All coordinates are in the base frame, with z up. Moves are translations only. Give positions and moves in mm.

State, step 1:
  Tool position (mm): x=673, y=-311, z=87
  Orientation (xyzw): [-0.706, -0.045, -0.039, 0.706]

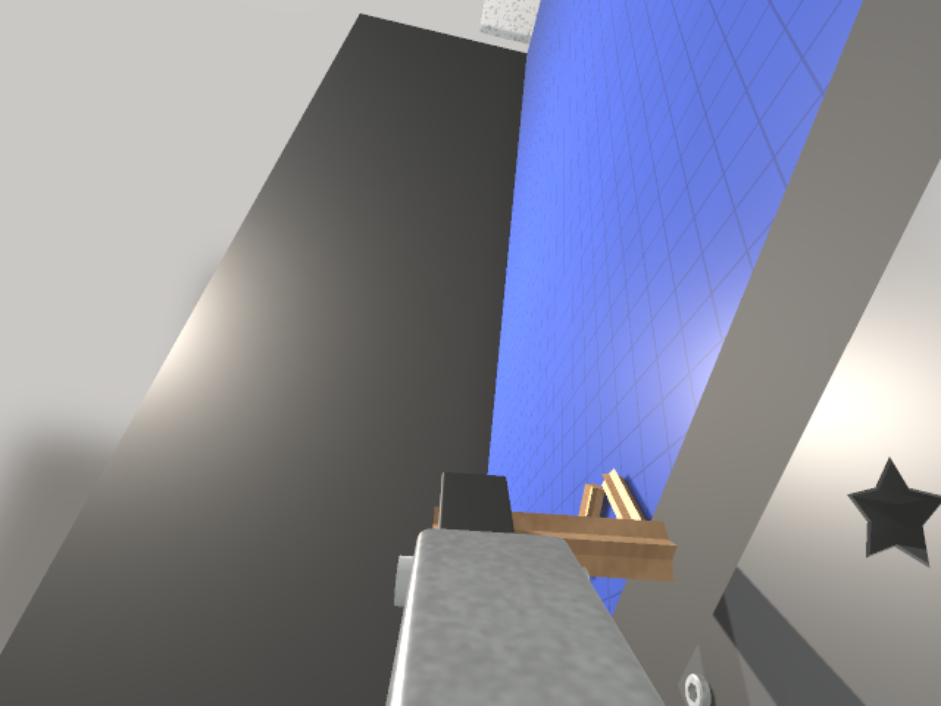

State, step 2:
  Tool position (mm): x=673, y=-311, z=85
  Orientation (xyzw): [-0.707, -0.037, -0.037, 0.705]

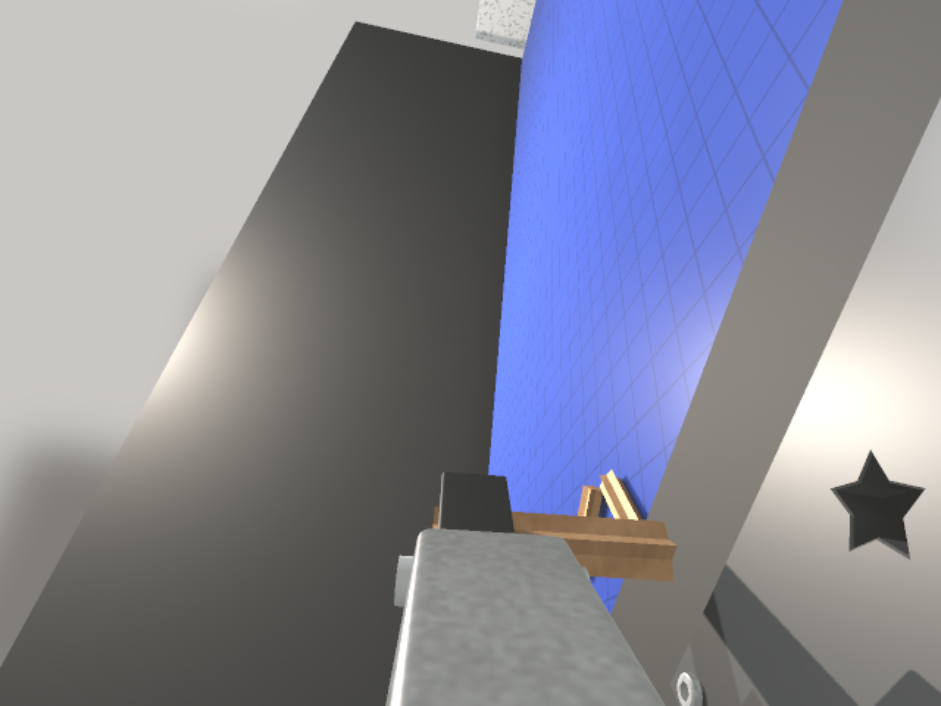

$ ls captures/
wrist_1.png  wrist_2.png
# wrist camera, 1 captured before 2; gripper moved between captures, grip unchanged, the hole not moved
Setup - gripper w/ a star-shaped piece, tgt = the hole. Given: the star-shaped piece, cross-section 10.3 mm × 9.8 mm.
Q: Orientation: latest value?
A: [-0.707, -0.037, -0.037, 0.705]

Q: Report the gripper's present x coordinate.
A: 673

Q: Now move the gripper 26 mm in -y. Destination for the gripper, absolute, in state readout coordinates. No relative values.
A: x=673, y=-337, z=85

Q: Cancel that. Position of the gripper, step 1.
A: x=673, y=-311, z=87
